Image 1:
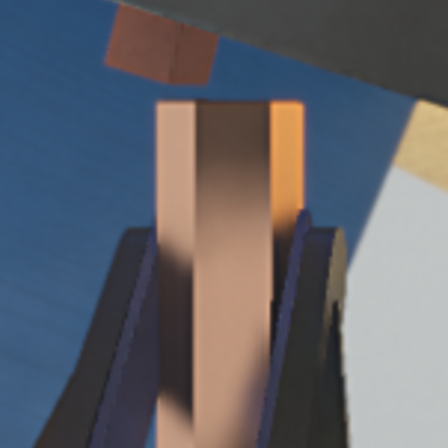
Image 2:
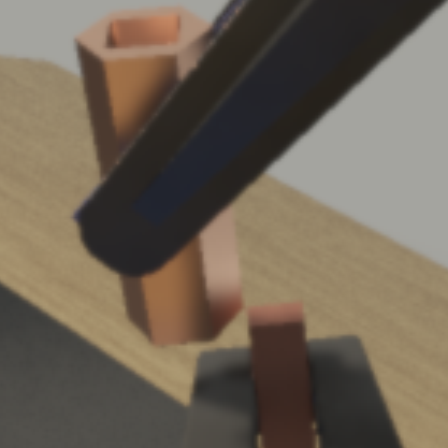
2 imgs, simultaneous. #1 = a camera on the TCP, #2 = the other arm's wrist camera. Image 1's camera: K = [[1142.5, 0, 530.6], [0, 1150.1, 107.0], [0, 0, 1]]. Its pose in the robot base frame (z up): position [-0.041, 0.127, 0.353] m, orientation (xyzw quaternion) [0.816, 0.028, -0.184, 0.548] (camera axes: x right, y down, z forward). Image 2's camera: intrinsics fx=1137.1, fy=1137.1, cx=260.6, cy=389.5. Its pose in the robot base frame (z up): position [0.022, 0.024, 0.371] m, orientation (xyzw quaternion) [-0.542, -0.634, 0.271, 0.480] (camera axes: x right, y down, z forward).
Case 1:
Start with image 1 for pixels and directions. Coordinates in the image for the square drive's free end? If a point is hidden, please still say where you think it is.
(156, 75)

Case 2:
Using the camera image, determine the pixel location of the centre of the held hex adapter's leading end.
(231, 100)

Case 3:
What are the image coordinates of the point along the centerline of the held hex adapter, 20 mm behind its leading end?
(230, 318)

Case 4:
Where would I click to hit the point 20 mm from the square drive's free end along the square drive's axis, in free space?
(101, 302)

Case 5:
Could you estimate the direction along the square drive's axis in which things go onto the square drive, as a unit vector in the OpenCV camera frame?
[0.26, -0.96, -0.07]

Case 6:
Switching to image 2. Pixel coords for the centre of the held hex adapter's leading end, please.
(185, 314)

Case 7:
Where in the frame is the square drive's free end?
(275, 313)

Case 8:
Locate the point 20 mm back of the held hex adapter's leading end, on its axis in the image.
(161, 152)

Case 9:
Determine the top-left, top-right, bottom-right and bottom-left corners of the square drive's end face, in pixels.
(247, 307), (301, 301), (305, 320), (247, 326)

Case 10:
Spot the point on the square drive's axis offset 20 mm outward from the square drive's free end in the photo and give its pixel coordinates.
(257, 136)

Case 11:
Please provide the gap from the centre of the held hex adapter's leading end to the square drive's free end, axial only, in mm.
1.7

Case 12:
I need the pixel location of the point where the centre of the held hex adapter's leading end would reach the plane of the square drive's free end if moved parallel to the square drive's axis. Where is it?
(187, 328)

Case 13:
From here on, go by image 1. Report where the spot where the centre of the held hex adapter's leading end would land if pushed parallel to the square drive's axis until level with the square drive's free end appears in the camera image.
(235, 82)

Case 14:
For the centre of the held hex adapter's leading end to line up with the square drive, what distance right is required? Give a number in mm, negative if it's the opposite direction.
-6.6

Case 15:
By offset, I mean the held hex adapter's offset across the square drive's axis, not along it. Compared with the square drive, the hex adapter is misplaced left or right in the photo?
Right

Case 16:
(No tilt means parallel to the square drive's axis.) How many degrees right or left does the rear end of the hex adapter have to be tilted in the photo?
13° left.

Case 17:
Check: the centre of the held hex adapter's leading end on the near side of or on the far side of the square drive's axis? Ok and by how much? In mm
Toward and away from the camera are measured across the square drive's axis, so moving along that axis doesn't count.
7.6 mm to the far side

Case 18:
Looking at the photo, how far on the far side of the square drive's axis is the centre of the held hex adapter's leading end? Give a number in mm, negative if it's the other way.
7.6

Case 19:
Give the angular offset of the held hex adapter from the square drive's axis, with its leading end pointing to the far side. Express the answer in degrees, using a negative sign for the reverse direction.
9

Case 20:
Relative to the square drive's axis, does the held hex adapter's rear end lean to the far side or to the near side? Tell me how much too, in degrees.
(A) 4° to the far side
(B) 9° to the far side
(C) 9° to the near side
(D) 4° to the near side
C

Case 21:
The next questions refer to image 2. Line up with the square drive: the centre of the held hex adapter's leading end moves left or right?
Right

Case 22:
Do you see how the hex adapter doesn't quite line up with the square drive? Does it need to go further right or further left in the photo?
It needs to go further right.
